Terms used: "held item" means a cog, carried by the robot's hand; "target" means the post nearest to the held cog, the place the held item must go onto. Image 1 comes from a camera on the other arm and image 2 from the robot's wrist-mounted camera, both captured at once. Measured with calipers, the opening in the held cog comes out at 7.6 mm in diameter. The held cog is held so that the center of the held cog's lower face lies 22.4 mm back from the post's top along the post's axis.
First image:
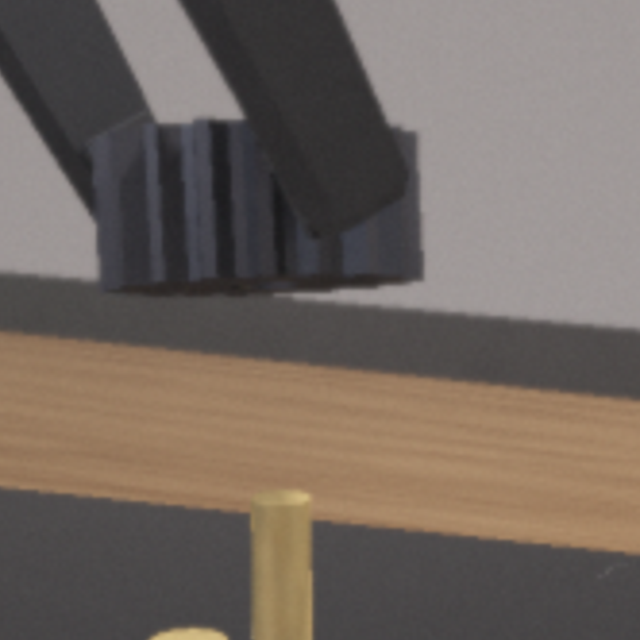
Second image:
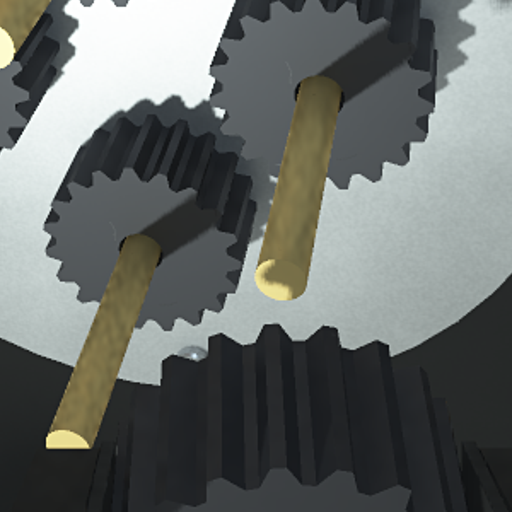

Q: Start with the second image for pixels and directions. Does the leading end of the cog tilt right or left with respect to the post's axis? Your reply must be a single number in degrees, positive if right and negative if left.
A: -12

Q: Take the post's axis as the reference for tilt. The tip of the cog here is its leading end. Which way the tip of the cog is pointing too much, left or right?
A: It points too much to the left.

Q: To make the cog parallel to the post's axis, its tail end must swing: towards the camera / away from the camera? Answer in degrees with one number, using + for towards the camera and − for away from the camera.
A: 3

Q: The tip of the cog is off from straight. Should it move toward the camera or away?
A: away

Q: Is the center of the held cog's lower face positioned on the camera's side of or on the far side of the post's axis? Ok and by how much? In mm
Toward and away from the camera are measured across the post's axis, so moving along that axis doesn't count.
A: 0.0 mm
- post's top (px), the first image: (280, 498)
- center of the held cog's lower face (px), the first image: (264, 286)
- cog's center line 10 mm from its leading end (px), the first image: (259, 192)
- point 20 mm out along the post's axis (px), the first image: (278, 313)
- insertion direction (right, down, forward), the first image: [-0.02, 0.98, 0.22]
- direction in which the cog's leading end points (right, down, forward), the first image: [0.05, 1.00, 0.03]
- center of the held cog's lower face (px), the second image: (284, 441)
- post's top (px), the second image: (280, 280)
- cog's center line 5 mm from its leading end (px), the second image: (287, 485)
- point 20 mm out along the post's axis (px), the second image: (252, 413)
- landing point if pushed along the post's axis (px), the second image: (311, 287)
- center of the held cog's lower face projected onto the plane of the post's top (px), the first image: (267, 489)

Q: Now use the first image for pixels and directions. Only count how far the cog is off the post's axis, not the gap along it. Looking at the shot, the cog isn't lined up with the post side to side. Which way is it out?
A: Left

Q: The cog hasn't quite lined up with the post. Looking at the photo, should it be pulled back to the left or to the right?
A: It should be pulled back to the right.
